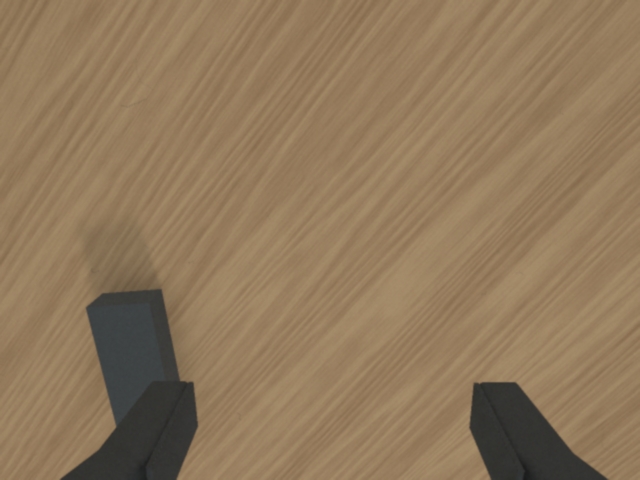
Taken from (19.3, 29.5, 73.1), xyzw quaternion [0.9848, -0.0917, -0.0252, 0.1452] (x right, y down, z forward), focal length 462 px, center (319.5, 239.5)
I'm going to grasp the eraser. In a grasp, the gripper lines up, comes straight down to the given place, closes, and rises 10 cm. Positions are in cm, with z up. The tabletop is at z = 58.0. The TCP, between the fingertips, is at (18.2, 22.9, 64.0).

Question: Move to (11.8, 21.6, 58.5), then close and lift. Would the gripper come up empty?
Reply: No

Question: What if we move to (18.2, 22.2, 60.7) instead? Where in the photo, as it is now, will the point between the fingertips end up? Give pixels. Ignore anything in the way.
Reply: (336, 355)
